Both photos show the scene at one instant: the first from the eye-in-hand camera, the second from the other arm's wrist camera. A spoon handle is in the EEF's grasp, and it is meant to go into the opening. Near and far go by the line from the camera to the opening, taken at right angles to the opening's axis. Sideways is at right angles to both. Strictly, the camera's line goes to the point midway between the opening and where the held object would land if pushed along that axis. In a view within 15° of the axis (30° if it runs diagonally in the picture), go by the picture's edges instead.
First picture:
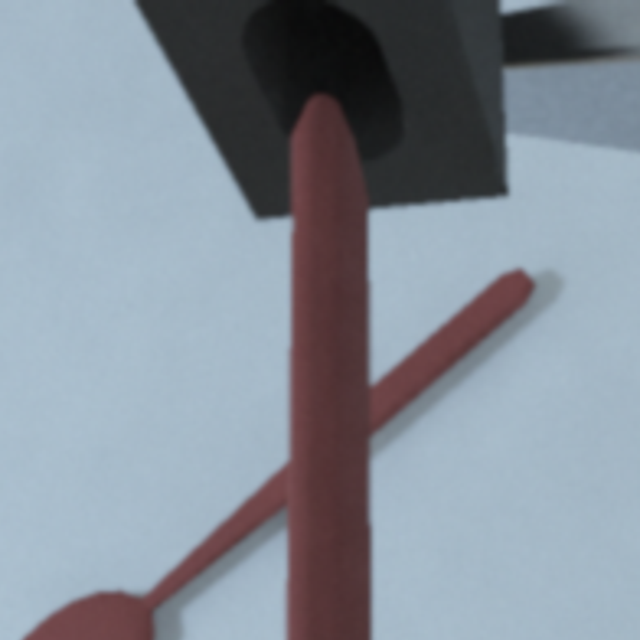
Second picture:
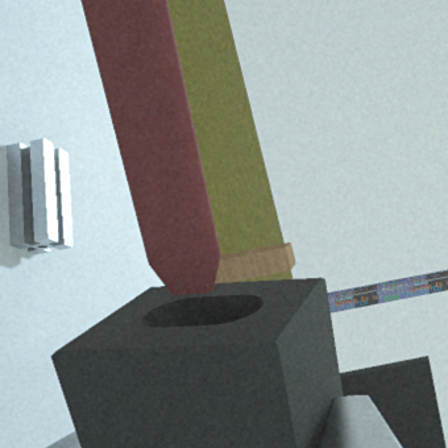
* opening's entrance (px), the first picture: (328, 85)
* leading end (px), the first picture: (332, 124)
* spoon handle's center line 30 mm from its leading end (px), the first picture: (331, 508)
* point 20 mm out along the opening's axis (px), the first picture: (326, 330)
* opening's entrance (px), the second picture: (203, 310)
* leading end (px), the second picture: (192, 291)
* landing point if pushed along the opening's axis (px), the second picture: (196, 310)
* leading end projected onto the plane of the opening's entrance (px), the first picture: (332, 95)

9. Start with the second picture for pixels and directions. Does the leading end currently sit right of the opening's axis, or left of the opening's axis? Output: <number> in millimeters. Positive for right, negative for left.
-0.7

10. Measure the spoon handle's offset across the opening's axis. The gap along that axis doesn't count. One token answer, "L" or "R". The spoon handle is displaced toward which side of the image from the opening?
L

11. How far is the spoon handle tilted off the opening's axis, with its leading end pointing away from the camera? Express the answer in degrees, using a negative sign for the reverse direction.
0
